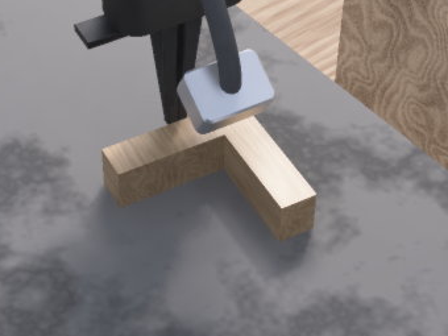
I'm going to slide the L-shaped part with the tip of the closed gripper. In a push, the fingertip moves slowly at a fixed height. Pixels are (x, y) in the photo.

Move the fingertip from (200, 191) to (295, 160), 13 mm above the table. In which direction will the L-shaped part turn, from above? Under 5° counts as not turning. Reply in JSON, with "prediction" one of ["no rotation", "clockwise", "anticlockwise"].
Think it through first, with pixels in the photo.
In the photo, it goes mostly right.
The center of mass is at (216, 164).
The push's line passes below the center of mass.
Pushing right, below the center of mass, turns it counterclockwise.
Answer: {"prediction": "anticlockwise"}
